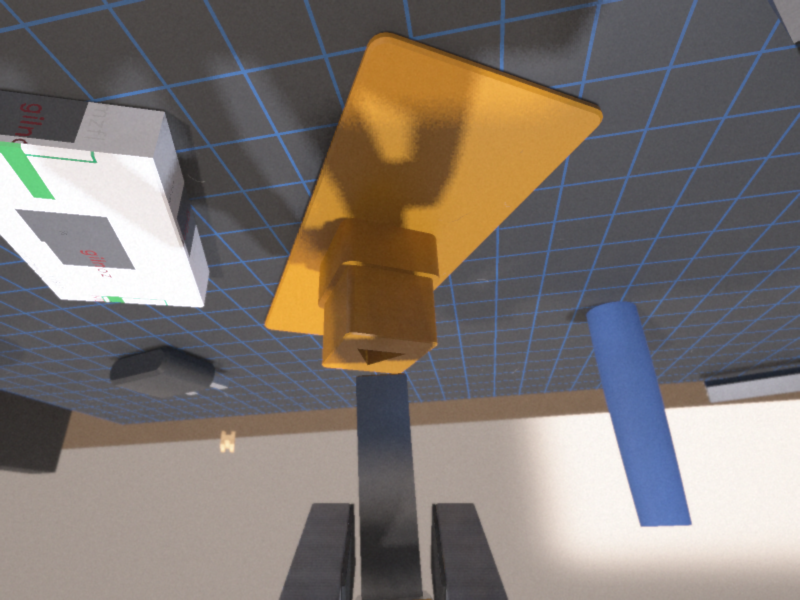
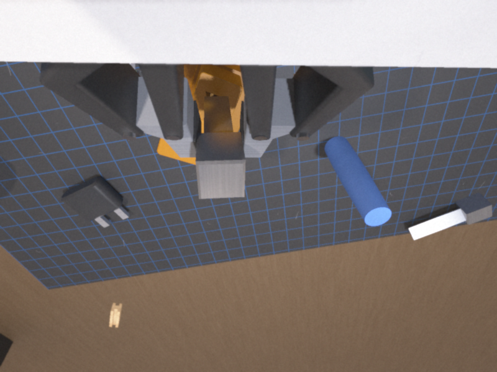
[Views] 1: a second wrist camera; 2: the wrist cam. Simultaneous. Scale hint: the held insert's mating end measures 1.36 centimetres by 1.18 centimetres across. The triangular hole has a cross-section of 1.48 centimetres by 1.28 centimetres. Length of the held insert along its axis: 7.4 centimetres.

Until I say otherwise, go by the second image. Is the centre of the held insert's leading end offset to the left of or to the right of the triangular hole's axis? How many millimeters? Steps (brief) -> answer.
Tip at (216, 102), triangular hole at (214, 101)
Gap along the axis ≈ 7.3 mm
Pushed straight in, it lands at (216, 97)
Its miss has a component of 1.6 px to the right
Scale that way ≈ 1.68 px/mm
Offset = 1.6 / 1.68 = 1.0 mm
So: 1.0 mm right
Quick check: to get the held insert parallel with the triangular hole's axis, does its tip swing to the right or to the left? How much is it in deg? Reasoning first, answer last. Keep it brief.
Tip at (216, 102)
50 mm back along its center line: (219, 148)
If it were straight, that would be at (216, 148)
The difference has a component of 3.3 px to the right
At about 2.26 px/mm, that's 3.3 / 2.26 = 1.5 mm
Its back end leans asin(1.5 / 50) = 2° that way, so its tip points to the left
So: 2° right
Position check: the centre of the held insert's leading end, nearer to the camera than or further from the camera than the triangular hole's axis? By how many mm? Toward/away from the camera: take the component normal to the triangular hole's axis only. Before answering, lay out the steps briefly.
The second image: tip at (216, 102), triangular hole at (214, 101)
The first image: tip at (381, 377), triangular hole at (377, 356)
Let g be the gap along the axis, d the offset away from the second image's camera, and s the offset to the right in the second image
s ≈ 1.0 mm
In the second image it looks 0.2 mm out along the axis: 0.39 g + 0.92 d - 0.01 s = 0.2
In the first image it looks 5.9 mm out along the axis: 0.94 g + 0.33 d + 0.01 s = 5.9
Solving: g = 7.3 mm, d = -2.9 mm
So: 2.9 mm nearer
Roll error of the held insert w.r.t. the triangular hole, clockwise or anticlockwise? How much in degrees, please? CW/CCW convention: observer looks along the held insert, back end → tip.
21° anticlockwise
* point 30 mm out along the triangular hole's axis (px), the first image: (379, 466)
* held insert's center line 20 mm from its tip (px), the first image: (385, 453)
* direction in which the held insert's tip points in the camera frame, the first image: [-0.06, -0.90, 0.44]
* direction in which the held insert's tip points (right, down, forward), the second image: [-0.09, -0.63, 0.77]
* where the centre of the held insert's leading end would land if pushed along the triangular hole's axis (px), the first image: (380, 352)
